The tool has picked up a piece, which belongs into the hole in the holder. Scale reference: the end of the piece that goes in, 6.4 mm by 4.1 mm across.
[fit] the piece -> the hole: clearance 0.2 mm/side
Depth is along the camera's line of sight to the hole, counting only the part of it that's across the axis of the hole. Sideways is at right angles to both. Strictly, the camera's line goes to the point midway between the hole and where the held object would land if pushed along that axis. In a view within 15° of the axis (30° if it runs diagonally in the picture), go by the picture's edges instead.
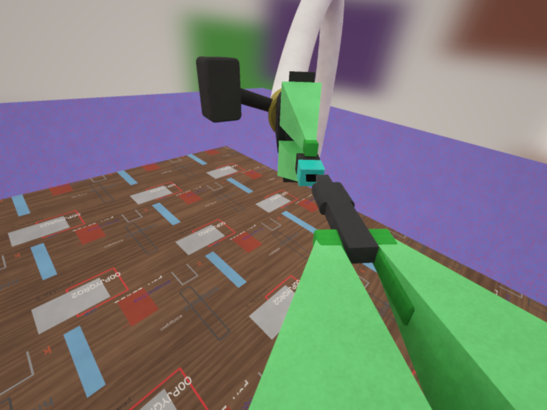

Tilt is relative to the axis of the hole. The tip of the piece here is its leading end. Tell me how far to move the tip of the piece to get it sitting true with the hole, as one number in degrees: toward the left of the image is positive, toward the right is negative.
-2.8°

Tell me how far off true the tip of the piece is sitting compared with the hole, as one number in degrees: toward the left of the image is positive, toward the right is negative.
2.8°

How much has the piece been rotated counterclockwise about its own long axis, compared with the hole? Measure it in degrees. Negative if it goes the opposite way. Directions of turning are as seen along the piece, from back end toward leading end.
1.9

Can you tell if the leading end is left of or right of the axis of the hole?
right

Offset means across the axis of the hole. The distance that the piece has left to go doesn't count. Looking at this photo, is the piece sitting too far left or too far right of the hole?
It's sitting too far right.

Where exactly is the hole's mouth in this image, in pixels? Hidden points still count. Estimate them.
(311, 178)

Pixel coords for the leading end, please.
(321, 178)

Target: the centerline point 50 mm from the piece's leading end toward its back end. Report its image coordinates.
(355, 242)

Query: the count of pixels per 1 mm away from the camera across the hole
1.7

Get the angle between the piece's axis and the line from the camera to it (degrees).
29.5°

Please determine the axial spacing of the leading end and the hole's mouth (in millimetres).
4 mm

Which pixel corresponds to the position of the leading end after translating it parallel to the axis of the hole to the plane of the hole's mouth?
(319, 174)

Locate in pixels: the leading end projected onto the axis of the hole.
(312, 181)
